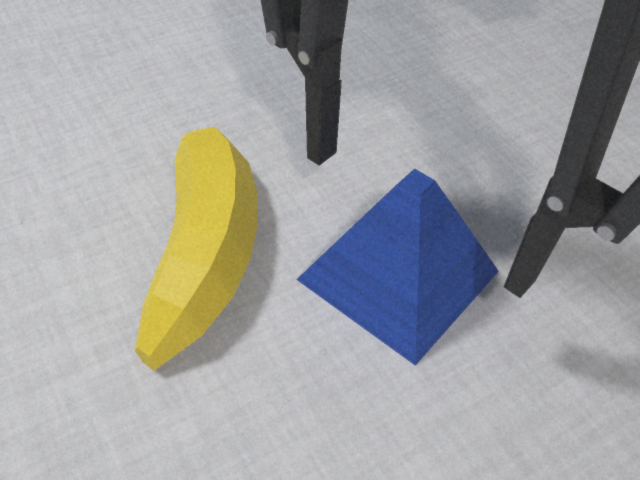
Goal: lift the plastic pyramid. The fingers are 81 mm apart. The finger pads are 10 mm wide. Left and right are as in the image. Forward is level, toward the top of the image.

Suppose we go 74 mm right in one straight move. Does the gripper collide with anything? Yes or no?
No
